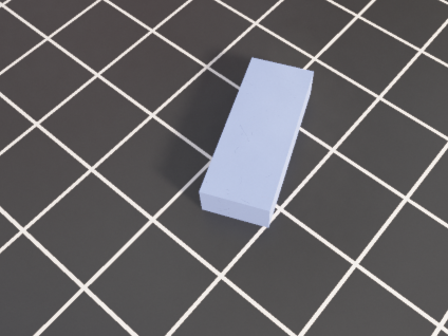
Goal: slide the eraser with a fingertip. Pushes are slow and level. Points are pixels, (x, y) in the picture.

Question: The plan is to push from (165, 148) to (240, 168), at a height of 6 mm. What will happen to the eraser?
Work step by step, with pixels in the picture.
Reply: In the picture, it goes mostly right.
The center of mass is at (259, 138).
The push's line passes below the center of mass.
Pushing right, below the center of mass, turns it counterclockwise.
Answer: It slides, and turns counterclockwise by about 20° (seen from above).
